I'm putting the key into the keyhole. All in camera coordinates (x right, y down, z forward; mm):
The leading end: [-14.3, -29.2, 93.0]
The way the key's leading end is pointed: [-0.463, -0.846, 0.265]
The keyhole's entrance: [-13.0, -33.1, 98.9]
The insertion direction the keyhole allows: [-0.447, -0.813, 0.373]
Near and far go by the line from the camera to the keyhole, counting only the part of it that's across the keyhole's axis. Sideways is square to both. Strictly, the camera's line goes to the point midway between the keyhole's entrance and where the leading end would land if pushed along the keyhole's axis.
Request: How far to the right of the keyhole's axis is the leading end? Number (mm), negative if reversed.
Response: -2.8

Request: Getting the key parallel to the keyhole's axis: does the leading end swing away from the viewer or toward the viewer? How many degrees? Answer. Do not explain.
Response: 7° away

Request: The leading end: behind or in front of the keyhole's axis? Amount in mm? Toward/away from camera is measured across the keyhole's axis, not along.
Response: 4.6 mm in front
